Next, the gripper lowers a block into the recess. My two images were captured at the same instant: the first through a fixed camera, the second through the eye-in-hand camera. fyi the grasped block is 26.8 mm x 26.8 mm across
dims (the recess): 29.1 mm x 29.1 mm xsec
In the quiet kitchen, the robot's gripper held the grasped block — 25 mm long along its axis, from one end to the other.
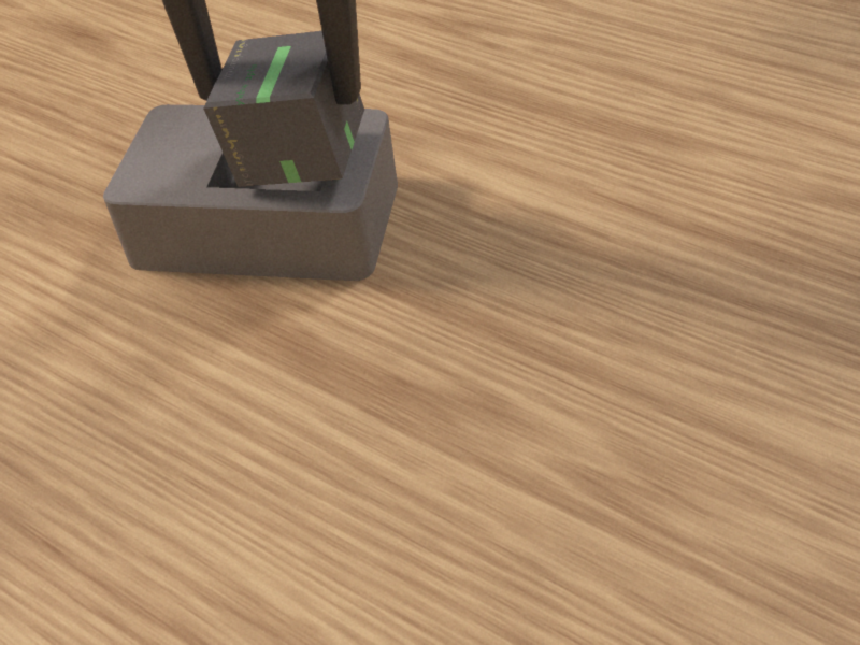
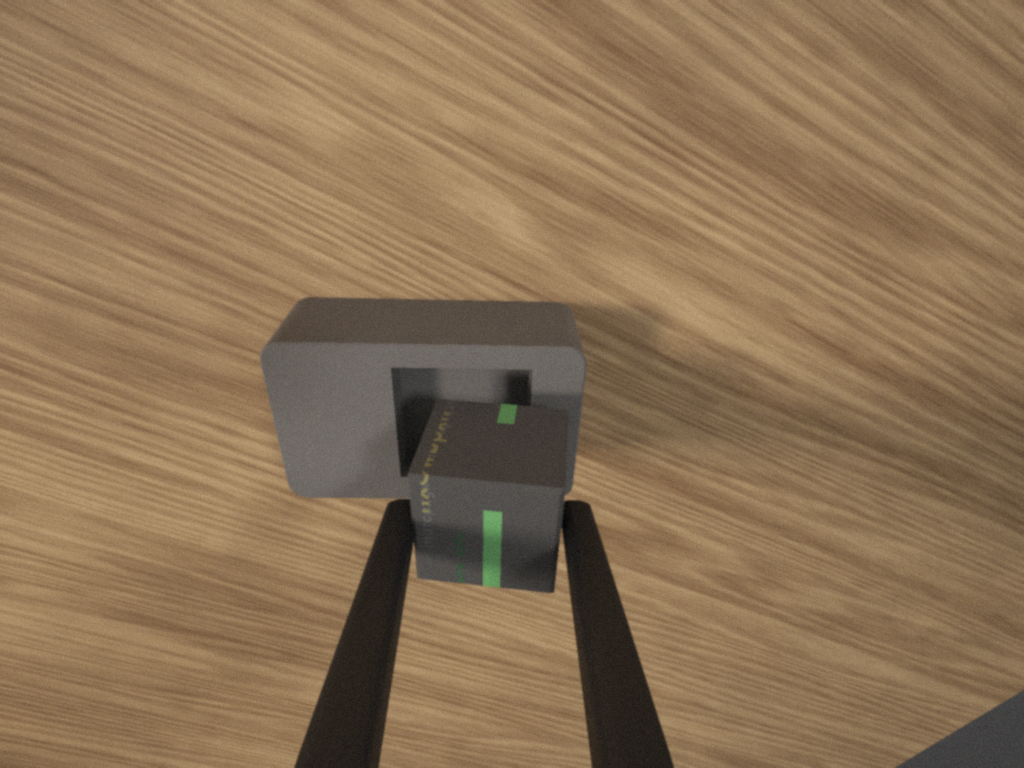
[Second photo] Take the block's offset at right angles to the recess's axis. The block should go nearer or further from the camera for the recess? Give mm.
Nearer, 3.8 mm.
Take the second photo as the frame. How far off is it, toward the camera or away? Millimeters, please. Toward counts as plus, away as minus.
-3.8 mm
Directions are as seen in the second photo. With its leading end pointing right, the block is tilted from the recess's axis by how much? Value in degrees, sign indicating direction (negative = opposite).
7
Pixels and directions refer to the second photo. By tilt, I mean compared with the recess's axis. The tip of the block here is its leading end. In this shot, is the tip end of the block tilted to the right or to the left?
It's tilted to the right.
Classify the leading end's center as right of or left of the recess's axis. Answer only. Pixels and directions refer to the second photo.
Right
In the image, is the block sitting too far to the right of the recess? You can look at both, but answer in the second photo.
Yes
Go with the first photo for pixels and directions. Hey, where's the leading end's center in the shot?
[303, 149]
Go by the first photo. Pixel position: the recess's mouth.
[277, 152]
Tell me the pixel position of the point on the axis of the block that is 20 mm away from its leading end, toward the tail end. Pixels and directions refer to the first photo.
[278, 82]
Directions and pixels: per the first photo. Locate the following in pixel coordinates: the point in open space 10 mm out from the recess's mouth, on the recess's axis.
[270, 120]
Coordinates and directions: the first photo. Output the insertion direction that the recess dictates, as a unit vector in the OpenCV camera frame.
[0.09, 0.69, 0.72]
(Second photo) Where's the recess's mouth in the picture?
[463, 426]
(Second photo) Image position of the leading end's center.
[501, 453]
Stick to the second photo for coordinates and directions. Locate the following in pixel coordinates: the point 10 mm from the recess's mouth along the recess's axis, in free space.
[460, 455]
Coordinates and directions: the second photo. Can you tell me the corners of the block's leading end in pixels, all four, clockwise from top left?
[442, 399], [564, 410], [555, 501], [446, 490]
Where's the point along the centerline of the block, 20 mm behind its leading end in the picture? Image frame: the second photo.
[488, 520]
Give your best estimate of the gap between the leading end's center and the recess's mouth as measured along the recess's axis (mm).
4.2 mm
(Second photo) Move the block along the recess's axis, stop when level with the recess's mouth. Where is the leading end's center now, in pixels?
[501, 441]
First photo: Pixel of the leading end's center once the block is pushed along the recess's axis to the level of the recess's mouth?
[306, 163]
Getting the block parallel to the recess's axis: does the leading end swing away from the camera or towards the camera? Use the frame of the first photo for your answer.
Away
